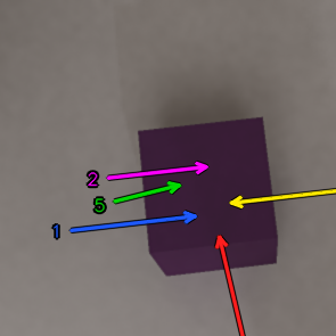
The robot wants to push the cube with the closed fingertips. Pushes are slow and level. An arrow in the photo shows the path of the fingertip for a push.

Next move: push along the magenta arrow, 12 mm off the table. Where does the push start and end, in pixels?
From (108, 177) to (206, 166)

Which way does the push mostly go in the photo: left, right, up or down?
right

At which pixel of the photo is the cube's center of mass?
(211, 201)

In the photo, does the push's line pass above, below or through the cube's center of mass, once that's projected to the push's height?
Above it

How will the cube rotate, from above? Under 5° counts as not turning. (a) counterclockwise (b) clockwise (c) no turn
b
